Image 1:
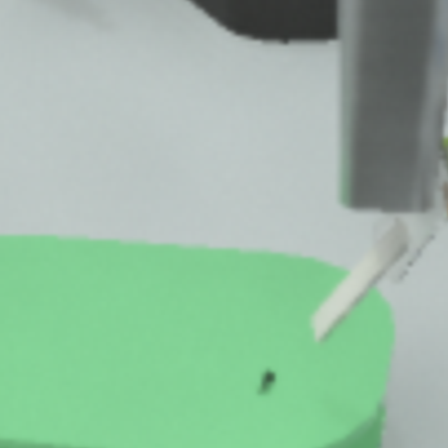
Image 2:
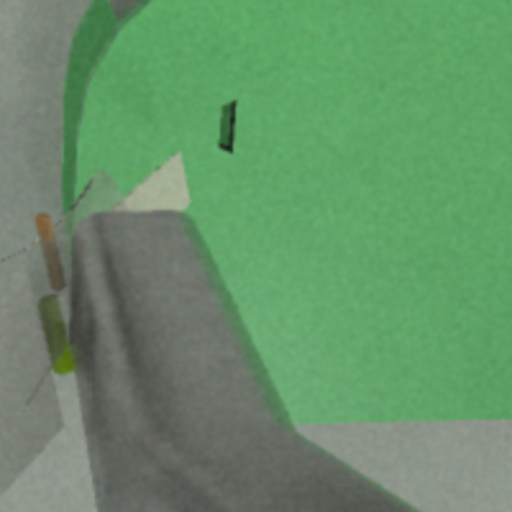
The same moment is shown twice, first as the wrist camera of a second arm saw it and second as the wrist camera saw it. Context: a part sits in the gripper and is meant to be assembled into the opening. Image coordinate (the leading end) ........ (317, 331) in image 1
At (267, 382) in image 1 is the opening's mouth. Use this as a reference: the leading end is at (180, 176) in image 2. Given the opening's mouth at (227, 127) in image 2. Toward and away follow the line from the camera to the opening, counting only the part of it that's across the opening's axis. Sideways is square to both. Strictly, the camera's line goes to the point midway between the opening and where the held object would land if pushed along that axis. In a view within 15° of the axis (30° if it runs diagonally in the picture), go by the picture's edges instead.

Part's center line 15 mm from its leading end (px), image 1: (401, 235)
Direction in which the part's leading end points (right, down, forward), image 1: [-0.47, 0.59, 0.66]
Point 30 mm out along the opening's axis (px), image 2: (309, 286)
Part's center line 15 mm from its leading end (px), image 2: (102, 248)
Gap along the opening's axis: 6.5 mm
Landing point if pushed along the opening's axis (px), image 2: (168, 147)
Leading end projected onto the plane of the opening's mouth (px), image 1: (314, 378)
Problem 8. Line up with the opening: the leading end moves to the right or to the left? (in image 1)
Left
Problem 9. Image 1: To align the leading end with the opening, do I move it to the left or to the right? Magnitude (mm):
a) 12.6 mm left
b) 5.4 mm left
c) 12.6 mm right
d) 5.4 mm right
b
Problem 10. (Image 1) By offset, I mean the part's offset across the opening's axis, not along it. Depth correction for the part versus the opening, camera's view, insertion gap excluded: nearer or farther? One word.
nearer
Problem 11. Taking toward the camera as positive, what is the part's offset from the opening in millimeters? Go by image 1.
-1.2 mm
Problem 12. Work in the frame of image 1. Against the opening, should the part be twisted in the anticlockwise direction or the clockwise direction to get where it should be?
clockwise
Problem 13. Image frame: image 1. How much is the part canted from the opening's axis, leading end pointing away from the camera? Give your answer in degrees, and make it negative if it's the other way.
+2.8
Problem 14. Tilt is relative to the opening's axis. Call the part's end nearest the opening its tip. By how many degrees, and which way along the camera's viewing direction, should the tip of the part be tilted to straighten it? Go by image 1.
2.8° toward the camera
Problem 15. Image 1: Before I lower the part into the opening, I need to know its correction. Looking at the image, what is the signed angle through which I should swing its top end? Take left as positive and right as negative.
33.1°
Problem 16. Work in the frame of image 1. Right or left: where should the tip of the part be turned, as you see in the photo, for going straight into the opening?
right
